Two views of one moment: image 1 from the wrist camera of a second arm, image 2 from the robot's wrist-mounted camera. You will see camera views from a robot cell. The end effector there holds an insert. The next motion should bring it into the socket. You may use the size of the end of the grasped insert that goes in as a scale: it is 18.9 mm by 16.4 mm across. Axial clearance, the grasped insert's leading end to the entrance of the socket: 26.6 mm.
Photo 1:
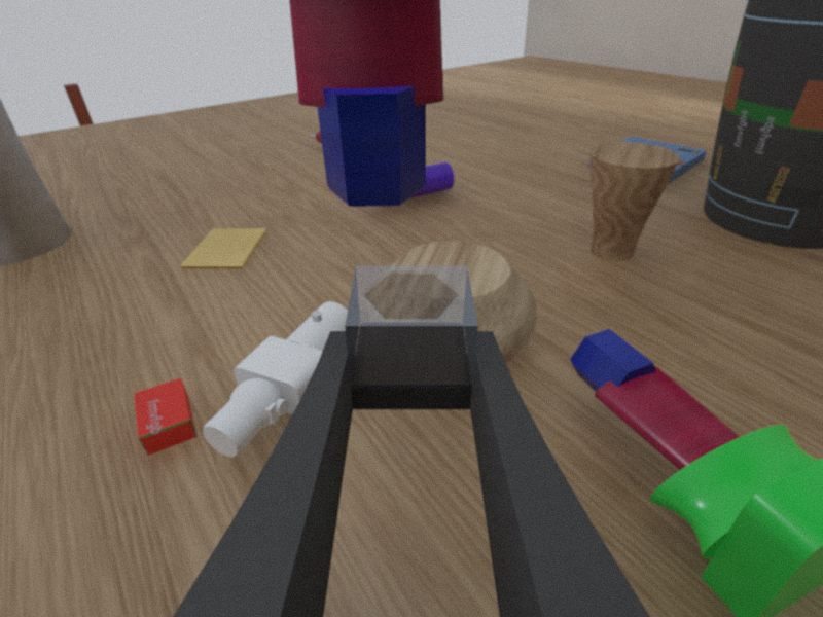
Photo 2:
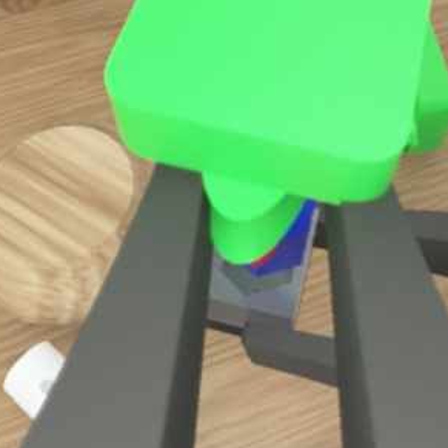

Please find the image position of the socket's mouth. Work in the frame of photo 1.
(411, 293)
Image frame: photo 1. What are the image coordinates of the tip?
(376, 189)
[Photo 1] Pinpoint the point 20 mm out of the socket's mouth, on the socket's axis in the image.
(411, 212)
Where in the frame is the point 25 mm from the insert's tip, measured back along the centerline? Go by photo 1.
(367, 41)
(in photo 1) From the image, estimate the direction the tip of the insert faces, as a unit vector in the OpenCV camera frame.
[0.02, 0.81, 0.59]
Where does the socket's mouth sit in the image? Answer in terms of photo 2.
(257, 249)
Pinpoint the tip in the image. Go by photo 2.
(268, 235)
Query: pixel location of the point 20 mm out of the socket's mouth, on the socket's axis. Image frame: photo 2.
(257, 214)
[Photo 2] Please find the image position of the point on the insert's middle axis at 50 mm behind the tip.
(277, 111)
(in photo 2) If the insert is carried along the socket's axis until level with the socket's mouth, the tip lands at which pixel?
(266, 279)
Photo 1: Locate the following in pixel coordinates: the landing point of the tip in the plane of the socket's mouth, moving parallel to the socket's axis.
(381, 303)
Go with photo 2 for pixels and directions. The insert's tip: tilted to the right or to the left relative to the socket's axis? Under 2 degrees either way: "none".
none
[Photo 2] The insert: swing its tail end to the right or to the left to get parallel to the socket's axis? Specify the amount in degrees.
left, 1 degree
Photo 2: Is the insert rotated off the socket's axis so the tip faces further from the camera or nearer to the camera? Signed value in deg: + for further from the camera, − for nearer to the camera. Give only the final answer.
1
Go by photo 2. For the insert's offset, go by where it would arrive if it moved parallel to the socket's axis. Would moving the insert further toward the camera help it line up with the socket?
No
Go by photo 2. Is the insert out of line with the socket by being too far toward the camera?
Yes
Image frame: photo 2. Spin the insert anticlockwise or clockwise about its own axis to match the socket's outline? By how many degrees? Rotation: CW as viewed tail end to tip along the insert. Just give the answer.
0 degrees
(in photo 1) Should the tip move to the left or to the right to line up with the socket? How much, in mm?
right, 7 mm
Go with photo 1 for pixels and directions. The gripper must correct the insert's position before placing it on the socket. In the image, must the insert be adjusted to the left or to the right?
To the right
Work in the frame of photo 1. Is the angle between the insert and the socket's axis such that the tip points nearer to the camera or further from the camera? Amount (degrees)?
further, 1 degree
